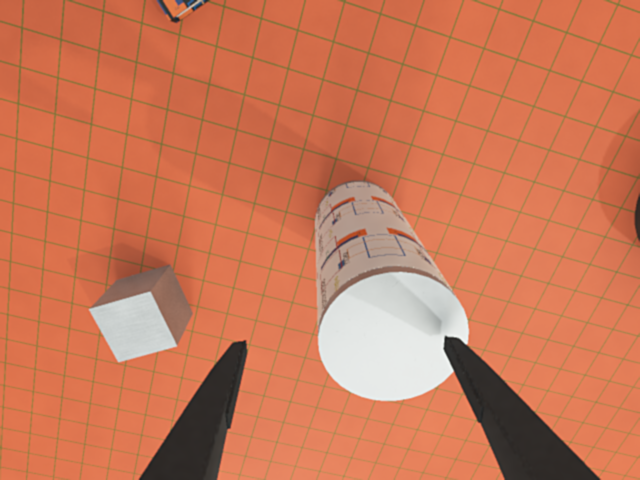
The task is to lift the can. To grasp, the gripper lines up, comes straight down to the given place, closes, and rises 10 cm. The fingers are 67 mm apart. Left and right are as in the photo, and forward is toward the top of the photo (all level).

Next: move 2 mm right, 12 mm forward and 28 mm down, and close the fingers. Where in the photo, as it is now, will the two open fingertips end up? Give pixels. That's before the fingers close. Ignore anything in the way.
(260, 278) and (431, 274)

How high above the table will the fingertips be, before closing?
111 mm

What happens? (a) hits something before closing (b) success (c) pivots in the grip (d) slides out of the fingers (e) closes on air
a

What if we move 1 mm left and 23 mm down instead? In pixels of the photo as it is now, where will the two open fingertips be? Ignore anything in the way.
(253, 312) and (424, 308)
